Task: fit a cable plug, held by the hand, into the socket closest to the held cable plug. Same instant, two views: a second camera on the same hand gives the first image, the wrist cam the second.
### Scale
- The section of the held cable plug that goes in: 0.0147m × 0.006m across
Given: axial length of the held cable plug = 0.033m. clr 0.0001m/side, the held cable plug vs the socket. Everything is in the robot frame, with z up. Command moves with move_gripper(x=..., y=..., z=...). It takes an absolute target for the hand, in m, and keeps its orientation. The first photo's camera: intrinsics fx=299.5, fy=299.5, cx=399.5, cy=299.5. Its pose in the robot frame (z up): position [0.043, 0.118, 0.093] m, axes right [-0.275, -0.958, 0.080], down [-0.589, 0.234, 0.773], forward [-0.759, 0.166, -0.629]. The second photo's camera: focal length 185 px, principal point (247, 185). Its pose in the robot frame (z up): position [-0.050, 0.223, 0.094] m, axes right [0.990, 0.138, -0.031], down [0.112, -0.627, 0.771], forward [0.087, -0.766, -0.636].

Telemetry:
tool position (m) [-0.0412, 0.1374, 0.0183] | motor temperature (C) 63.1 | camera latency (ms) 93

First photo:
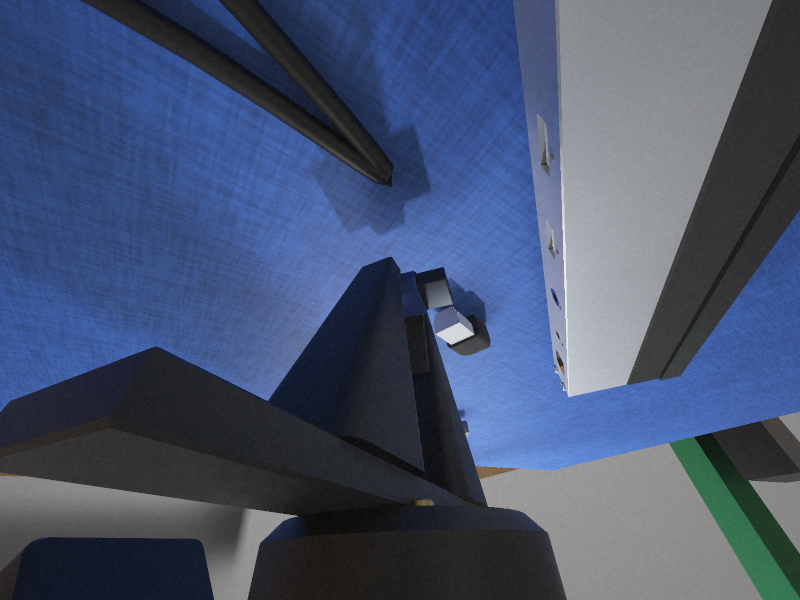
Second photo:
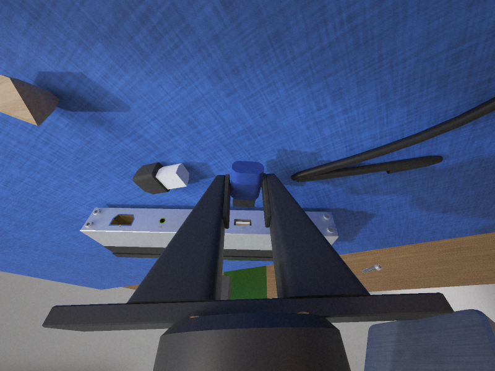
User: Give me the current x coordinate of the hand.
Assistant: -0.0412 m
